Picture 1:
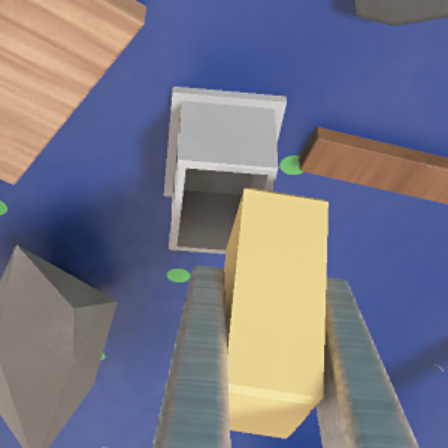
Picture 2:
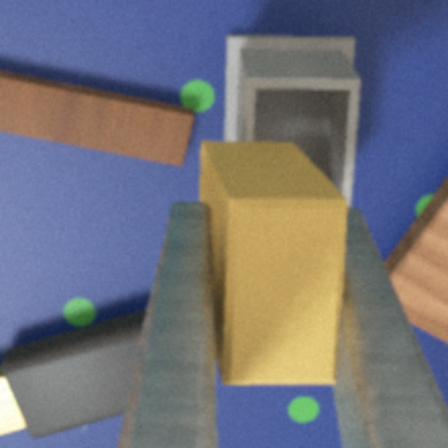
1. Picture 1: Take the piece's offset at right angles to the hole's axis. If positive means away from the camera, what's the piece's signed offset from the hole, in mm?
-5 mm
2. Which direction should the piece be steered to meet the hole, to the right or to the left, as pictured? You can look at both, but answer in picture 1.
It should be steered to the left.
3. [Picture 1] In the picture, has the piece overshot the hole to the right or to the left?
It has overshot to the right.
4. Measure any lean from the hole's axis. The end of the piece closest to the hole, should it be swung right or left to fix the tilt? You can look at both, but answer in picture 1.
It should be swung left.
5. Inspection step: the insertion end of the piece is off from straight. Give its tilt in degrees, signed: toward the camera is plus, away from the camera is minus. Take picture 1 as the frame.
10°
